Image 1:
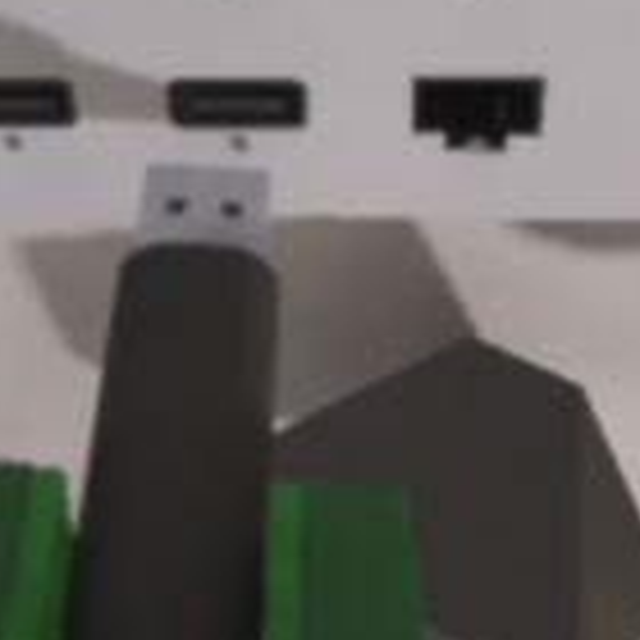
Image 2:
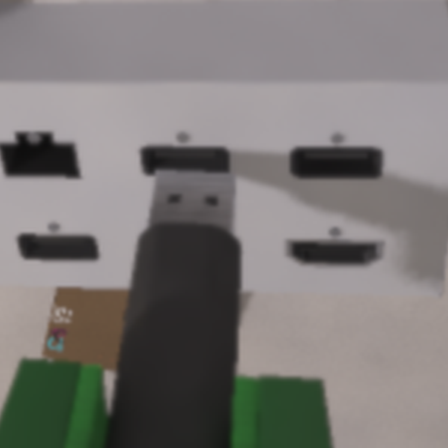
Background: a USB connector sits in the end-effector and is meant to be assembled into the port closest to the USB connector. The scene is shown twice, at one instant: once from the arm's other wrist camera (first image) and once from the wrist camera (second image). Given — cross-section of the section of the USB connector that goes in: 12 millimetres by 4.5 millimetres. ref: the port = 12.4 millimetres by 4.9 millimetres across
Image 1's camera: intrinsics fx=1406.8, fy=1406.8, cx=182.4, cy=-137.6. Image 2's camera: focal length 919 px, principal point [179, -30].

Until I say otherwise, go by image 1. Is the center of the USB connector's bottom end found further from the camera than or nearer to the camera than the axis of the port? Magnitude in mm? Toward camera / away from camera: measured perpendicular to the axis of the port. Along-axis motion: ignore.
further, 4 mm
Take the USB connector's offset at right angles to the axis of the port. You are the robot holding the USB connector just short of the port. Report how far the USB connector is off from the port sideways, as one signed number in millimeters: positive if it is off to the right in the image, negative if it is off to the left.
-2 mm
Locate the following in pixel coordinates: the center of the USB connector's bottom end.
[208, 181]
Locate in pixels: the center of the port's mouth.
[237, 104]
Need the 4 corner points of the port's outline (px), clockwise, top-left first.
[174, 85], [298, 86], [300, 123], [178, 122]
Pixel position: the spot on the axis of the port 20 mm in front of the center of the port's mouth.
[224, 257]
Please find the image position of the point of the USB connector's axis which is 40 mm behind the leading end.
[167, 573]
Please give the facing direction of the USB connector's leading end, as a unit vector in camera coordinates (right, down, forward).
[0.09, -0.53, 0.84]
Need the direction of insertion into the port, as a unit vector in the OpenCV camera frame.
[0.09, -0.53, 0.84]
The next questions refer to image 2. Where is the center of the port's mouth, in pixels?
[185, 161]
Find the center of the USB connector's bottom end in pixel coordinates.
[196, 181]
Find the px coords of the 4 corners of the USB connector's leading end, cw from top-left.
[155, 168], [236, 172], [235, 194], [156, 190]
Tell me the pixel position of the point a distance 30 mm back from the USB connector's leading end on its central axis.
[177, 361]
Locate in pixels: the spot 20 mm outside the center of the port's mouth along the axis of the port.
[172, 262]
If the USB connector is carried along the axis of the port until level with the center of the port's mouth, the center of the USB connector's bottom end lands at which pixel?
[199, 146]
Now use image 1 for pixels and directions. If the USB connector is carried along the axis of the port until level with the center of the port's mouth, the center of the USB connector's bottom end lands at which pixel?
[214, 128]
